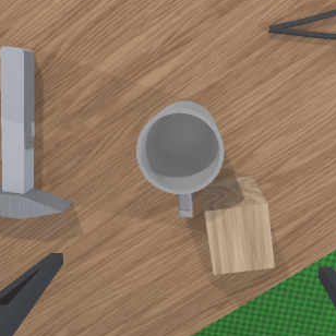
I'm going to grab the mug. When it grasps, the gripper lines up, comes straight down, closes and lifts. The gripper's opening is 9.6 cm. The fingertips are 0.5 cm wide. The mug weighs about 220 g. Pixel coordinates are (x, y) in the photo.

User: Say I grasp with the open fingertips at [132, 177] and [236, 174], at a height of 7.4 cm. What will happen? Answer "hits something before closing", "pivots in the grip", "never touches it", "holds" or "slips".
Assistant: holds
